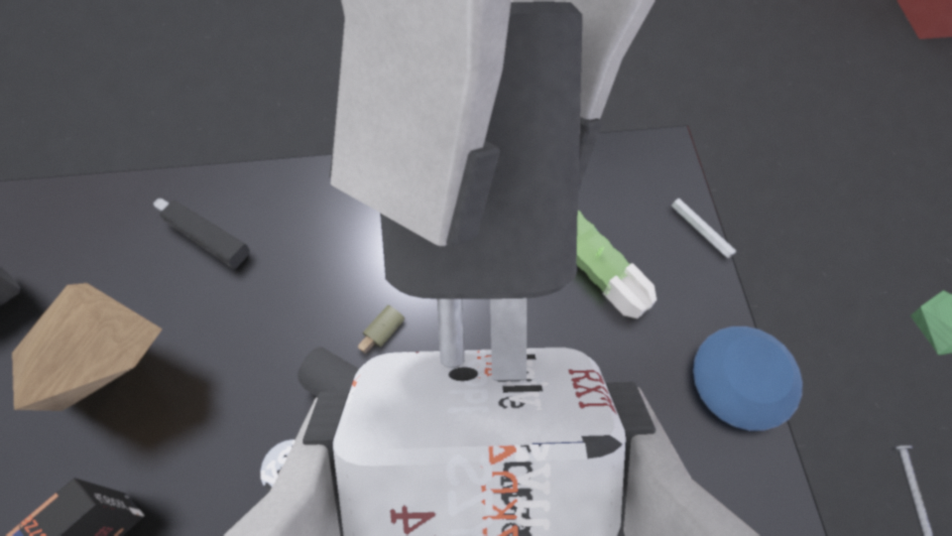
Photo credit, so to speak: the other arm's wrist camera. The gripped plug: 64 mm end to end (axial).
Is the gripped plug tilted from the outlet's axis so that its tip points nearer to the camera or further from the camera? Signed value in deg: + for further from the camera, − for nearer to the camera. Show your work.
Tip at (482, 363)
20 mm back along its center line: (480, 265)
If it were straight, that would be at (480, 265)
The difference has a component of 0.0 px nearer to the camera
At about 1.77 px/mm, that's 0.0 / 1.77 = 0.0 mm
Its tail end leans asin(0.0 / 20) = 0° that way
Answer: 0

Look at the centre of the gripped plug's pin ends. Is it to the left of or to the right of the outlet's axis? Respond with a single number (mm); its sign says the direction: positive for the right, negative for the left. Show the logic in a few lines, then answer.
Tip at (482, 363), outlet at (493, 373)
Gap along the axis ≈ 2.2 mm
Pushed straight in, it lands at (483, 373)
Its miss has a component of 10.4 px to the left
Scale that way ≈ 5.15 px/mm
Offset = 10.4 / 5.15 = 2.0 mm
Answer: -2.0
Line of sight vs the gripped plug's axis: 62 degrees
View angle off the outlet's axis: 62 degrees
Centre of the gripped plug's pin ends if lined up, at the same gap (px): (493, 362)
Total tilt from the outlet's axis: 0 degrees
